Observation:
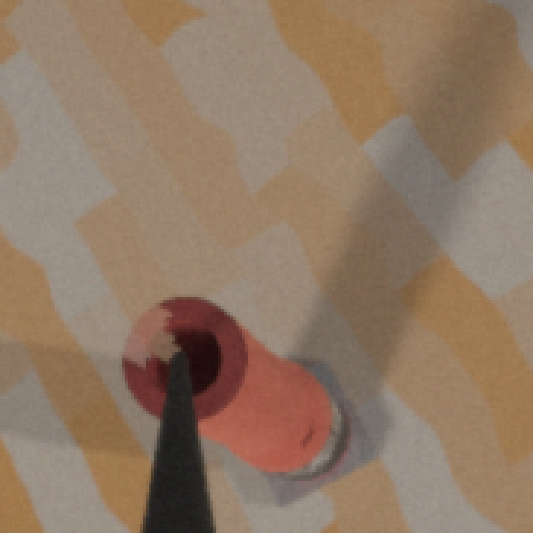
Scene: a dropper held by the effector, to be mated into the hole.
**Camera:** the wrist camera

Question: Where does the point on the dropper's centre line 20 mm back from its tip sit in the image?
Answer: [178, 439]

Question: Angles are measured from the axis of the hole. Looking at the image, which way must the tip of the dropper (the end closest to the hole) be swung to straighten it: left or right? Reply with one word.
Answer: right

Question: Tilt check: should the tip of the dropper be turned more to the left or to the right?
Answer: right

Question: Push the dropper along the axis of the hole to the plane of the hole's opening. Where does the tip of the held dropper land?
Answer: [183, 359]

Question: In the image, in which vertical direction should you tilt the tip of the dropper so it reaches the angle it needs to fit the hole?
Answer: Down

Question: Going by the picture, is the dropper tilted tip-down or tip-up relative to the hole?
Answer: tip-up

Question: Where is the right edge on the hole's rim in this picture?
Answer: [222, 358]

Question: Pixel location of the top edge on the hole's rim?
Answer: [183, 320]

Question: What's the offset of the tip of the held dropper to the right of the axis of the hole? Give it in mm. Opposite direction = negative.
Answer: -0.1

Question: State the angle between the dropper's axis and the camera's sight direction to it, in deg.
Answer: 25

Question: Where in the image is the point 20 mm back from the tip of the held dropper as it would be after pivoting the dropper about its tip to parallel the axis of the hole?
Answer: [139, 332]

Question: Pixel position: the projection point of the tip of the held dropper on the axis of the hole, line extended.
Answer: [180, 356]

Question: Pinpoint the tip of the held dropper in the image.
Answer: [179, 357]
